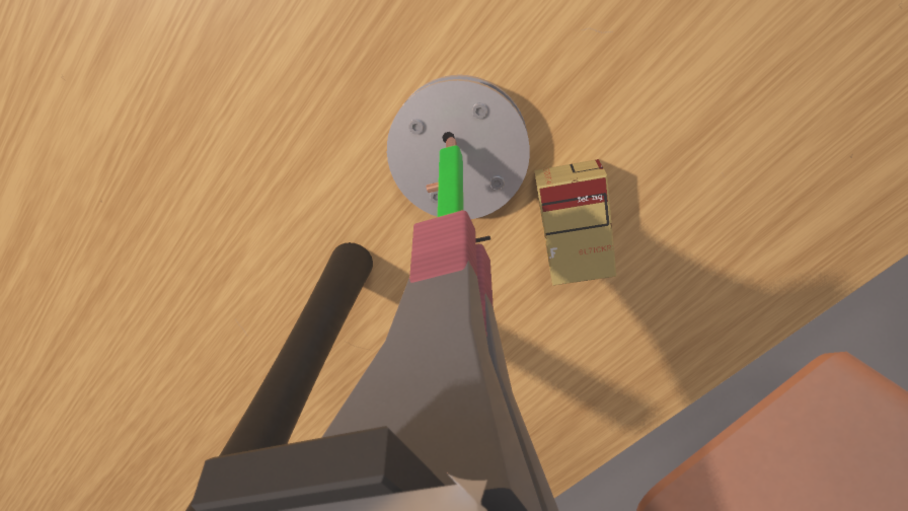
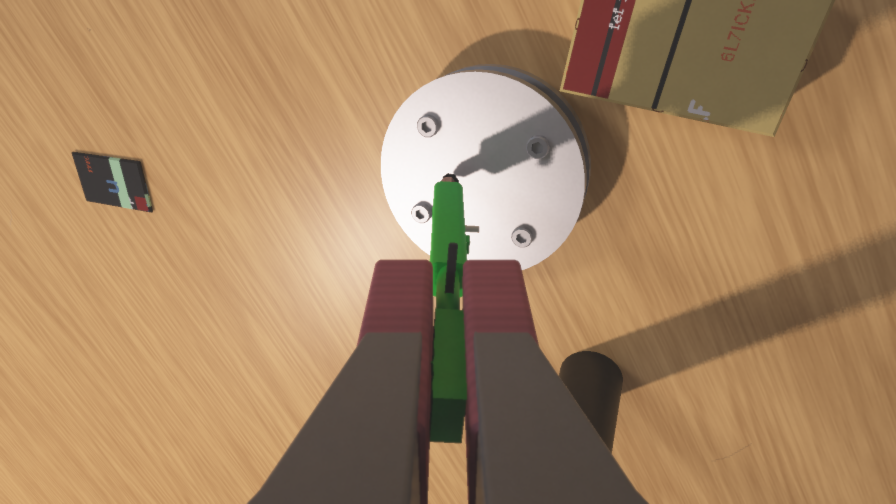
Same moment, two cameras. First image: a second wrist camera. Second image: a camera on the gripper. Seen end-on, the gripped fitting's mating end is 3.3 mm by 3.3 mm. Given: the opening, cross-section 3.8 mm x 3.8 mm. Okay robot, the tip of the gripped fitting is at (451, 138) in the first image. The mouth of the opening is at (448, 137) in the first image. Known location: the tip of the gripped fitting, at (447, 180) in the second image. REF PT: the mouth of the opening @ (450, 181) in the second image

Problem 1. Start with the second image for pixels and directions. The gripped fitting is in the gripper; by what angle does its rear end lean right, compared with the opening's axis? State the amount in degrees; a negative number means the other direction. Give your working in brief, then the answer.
Leading end at (447, 180)
50 mm back along its center line: (447, 304)
If it were straight, that would be at (341, 281)
The difference has a component of 99.9 px right
At about 6.03 px/mm, that's 99.9 / 6.03 = 16.6 mm
Its rear end leans asin(16.6 / 50) = 19° that way, so its leading end points left
Answer: 19
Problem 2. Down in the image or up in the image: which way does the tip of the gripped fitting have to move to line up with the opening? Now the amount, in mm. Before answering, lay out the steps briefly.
Leading end at (447, 180), opening at (450, 181)
Gap along the axis ≈ 2.1 mm
Pushed straight in, it lands at (450, 177)
Its miss has a component of 4.6 px up in the image
Scale that way ≈ 4.0 px/mm
Offset = 4.6 / 4.0 = 1.2 mm
Answer: 1.2 mm down
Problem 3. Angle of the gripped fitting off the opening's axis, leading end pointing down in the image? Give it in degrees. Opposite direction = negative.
-3
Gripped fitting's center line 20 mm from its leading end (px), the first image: (450, 175)
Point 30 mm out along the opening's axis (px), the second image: (398, 231)
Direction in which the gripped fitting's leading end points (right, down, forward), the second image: [0.00, -0.48, 0.87]
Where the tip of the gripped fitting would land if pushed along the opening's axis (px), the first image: (451, 137)
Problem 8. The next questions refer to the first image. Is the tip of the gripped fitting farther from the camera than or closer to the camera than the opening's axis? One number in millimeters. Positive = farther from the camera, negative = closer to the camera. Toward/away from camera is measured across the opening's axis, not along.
-0.6
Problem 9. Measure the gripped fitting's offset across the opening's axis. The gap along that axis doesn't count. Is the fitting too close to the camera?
Yes.
